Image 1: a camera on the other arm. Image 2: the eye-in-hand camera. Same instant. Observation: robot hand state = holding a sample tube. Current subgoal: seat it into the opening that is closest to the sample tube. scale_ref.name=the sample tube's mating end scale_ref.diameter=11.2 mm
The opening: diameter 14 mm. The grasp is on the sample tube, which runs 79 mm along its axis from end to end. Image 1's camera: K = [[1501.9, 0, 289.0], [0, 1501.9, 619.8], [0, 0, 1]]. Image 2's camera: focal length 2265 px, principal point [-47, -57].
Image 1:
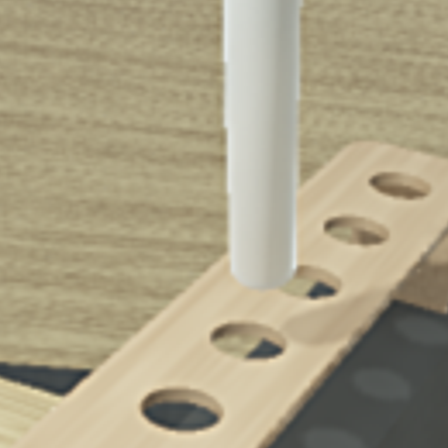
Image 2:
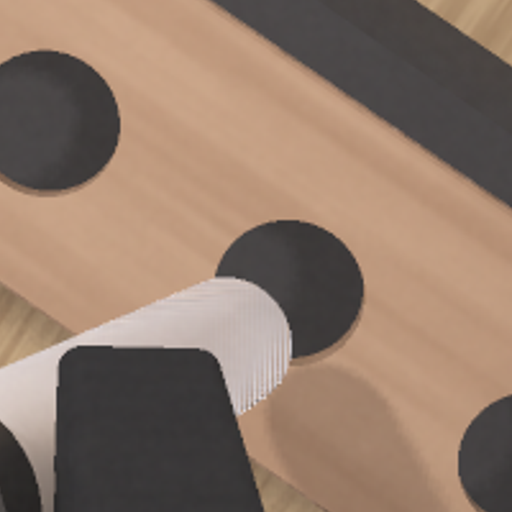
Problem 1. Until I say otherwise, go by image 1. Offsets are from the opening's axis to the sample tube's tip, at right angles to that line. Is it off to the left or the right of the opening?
right
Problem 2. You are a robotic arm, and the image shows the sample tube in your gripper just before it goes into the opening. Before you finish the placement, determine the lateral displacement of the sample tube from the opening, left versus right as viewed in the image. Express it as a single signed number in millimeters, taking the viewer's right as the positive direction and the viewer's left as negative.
+1.2 mm
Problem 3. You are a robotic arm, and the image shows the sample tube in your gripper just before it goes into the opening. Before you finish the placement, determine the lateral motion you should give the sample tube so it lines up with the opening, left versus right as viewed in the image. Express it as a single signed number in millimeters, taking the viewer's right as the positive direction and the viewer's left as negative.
-1.2 mm
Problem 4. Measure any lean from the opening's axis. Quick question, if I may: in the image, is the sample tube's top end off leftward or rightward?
It is off 5° leftward.
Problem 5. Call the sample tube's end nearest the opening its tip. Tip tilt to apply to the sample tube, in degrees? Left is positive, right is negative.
+5°
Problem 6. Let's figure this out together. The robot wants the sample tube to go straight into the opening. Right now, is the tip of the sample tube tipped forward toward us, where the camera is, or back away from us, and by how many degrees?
Back away from us, 14 degrees.
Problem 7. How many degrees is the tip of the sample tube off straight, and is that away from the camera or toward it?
14°, away from the camera
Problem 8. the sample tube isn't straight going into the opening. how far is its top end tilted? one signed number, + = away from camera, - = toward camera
-14°
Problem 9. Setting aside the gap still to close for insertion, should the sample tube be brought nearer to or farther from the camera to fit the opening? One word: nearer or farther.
farther
